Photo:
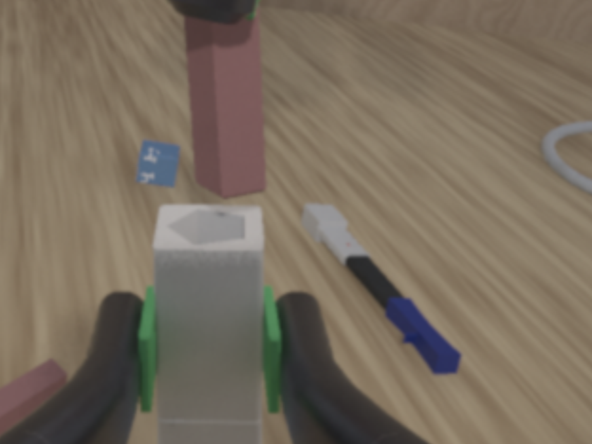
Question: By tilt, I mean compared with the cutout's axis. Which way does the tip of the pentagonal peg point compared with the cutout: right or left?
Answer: Right
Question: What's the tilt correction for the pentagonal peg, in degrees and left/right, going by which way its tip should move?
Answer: 3° left
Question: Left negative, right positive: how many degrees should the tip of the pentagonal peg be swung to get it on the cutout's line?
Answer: -3°
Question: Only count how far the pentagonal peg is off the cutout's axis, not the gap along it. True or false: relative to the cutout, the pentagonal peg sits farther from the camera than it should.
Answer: False
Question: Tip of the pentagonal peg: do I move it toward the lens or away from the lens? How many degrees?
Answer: Toward the lens, 3°
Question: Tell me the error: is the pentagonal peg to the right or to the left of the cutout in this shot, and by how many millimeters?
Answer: To the right, 3.4 millimeters
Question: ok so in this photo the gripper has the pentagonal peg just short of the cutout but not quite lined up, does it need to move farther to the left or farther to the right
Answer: farther to the left
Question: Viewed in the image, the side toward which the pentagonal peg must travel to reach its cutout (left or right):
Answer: Left
